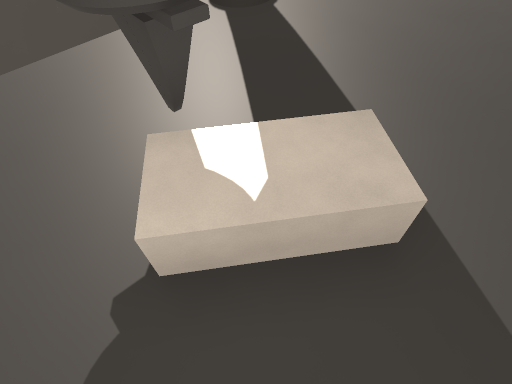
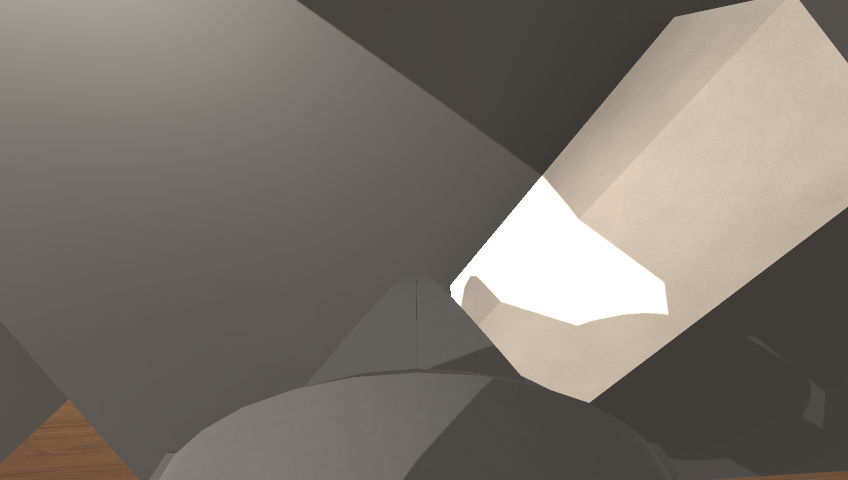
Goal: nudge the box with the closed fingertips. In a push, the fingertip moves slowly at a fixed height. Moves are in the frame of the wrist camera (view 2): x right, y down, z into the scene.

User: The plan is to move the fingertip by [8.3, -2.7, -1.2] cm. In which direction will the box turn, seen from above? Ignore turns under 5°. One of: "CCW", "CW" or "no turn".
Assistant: CW

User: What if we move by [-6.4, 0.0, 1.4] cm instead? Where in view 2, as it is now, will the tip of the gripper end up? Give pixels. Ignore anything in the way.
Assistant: [258, 274]

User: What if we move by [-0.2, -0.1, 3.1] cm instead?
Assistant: [413, 268]

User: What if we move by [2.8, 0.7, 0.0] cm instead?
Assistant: [493, 299]

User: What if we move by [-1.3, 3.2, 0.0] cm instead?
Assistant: [379, 367]

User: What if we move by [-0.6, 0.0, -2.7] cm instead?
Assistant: [394, 290]

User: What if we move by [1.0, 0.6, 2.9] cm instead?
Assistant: [439, 284]
